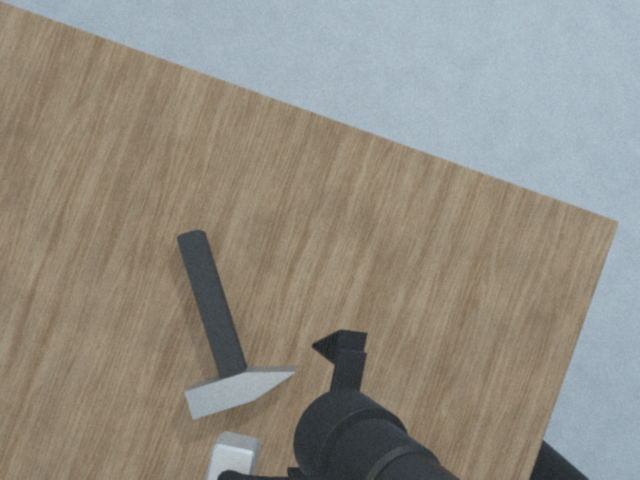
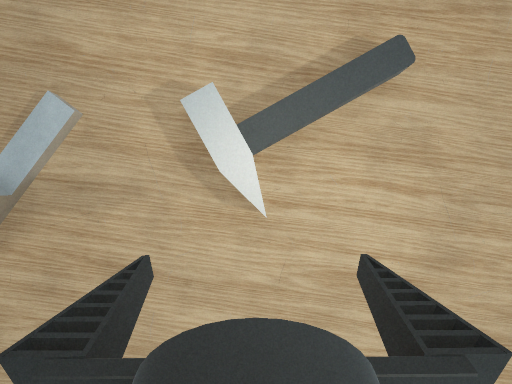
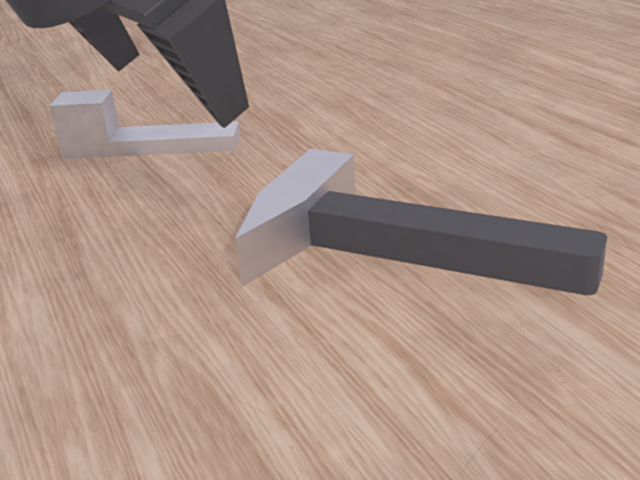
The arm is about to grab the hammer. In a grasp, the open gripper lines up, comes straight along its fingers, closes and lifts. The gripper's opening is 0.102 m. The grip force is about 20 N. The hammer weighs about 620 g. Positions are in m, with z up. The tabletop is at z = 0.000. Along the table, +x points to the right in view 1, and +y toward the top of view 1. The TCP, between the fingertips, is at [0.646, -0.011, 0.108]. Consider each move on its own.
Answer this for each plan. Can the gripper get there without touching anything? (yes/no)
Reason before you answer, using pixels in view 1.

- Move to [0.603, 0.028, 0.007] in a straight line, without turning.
Path of the gripper's tip: [306, 407] to [268, 340]
Height above the table: 0.108 m to 0.007 m
After 0.101 m, a finger hits the hammer at [256, 397].
Answer: no

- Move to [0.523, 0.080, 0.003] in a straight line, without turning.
Path of the gripper's tip: [306, 407] to [192, 290]
Height above the table: 0.108 m to 0.003 m
After 0.161 m, a finger hits the hammer at [207, 252].
Answer: no
